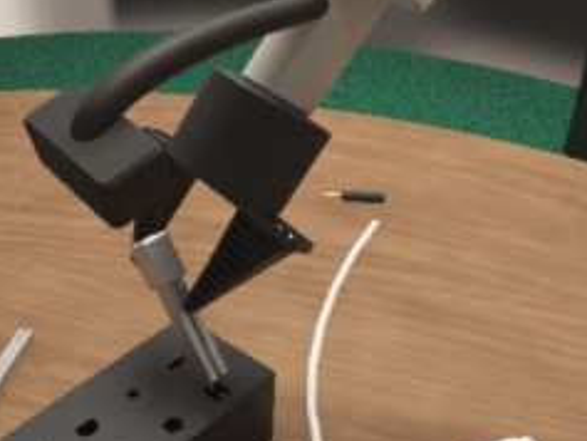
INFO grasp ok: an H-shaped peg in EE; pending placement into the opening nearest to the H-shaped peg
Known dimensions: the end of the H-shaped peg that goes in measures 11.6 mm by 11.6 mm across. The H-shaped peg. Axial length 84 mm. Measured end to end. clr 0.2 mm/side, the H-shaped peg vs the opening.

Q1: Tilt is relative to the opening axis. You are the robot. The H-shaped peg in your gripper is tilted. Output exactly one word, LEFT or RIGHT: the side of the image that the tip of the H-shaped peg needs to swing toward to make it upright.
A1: LEFT

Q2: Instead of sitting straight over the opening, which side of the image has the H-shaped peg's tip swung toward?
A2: Right

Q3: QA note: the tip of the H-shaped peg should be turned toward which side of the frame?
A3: Left

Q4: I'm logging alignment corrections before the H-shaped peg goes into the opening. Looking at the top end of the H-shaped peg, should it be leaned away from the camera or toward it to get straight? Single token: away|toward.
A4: toward

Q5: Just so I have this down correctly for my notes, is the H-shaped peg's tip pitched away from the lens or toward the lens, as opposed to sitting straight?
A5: Toward
